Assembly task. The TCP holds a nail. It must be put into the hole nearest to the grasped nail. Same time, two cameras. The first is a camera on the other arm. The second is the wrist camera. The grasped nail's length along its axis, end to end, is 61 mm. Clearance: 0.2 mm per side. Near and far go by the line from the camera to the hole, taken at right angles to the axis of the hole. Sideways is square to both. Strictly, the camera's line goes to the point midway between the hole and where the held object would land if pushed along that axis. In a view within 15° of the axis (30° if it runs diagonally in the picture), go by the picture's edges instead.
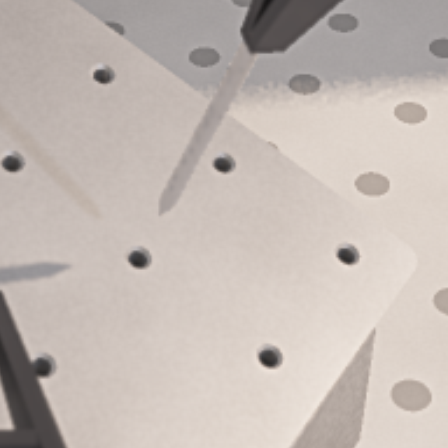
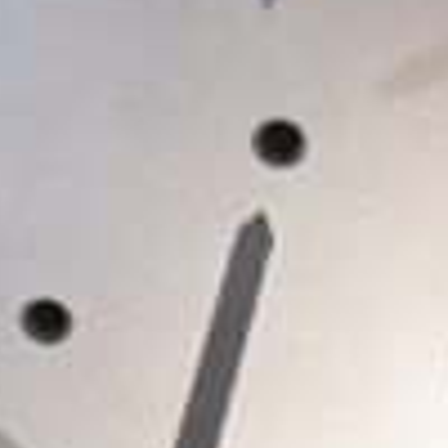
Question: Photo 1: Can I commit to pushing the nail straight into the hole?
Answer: Yes. It's lined up and straight, so slide it straight in.
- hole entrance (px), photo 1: (138, 257)
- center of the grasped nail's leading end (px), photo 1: (160, 215)
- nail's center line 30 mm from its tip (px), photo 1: (225, 94)
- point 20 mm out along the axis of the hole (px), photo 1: (174, 188)
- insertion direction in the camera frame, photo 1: [-0.24, 0.50, 0.83]
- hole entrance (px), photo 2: (279, 143)
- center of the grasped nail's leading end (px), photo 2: (262, 212)
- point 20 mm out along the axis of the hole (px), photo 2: (246, 258)
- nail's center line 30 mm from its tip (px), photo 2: (203, 422)
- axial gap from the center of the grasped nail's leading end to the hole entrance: 1.24 cm
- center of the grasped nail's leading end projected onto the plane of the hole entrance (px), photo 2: (282, 143)
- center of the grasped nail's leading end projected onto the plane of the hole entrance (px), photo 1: (138, 256)
